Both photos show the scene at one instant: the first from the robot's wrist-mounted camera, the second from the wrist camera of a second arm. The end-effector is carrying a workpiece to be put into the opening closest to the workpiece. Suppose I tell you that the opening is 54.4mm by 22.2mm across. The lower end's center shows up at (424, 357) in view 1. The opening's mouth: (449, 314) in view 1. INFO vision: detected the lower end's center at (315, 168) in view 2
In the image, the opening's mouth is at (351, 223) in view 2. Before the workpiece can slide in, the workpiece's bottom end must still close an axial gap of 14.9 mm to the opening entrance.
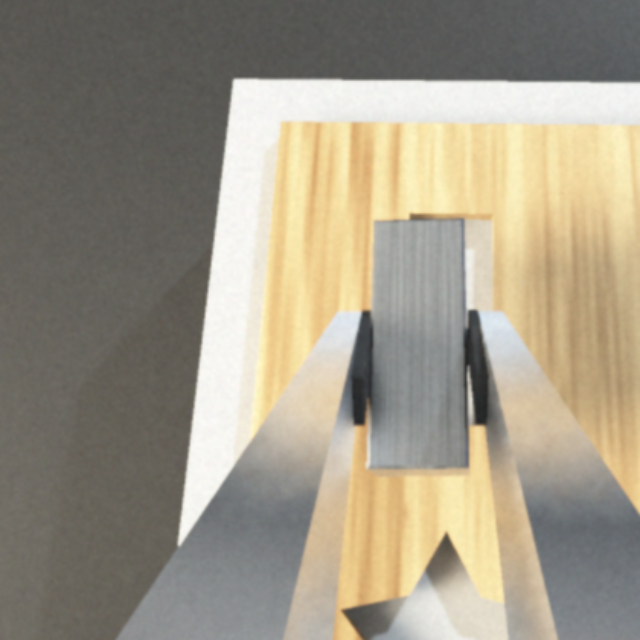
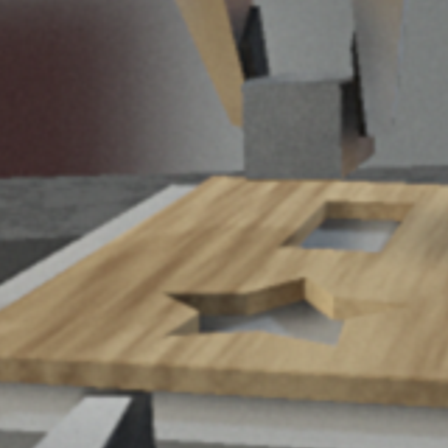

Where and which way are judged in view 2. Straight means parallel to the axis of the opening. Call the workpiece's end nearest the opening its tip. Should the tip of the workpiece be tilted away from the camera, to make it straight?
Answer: Yes

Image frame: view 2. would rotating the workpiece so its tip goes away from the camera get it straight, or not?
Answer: yes

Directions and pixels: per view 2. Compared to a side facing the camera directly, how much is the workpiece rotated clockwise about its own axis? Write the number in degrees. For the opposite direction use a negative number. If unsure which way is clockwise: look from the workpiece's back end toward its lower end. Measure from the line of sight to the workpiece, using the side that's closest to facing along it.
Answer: 10

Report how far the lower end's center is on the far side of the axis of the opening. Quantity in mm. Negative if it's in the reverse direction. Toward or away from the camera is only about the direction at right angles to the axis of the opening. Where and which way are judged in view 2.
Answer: -12.3

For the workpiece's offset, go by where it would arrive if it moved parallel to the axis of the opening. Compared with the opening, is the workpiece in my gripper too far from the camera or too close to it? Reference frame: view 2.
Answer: It's too close to the camera.

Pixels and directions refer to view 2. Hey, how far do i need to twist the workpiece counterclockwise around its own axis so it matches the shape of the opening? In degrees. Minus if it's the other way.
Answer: -2

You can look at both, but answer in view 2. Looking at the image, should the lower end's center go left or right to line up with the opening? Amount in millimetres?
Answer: 8.0 mm right

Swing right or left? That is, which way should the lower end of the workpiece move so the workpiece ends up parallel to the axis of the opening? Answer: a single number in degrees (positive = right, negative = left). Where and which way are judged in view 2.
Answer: -1
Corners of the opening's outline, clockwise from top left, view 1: (409, 212), (493, 214), (494, 426), (401, 424)
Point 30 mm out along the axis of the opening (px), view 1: (450, 282)
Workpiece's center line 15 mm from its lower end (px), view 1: (419, 341)
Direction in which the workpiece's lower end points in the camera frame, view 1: [0.06, 0.36, 0.93]
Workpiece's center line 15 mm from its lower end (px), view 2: (313, 98)
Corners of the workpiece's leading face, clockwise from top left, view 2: (248, 181), (295, 156), (372, 156), (338, 181)
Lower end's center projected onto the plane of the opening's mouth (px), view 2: (315, 235)
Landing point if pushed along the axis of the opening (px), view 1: (426, 367)
